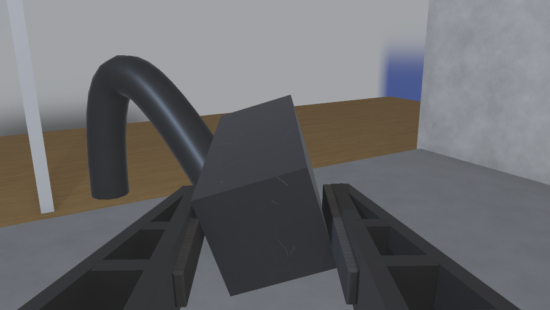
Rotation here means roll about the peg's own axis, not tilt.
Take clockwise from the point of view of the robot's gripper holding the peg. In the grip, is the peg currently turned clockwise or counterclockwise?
counterclockwise

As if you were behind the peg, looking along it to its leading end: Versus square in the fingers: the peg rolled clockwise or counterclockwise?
counterclockwise

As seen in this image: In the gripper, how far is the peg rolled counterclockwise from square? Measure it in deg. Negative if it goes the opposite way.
16.8
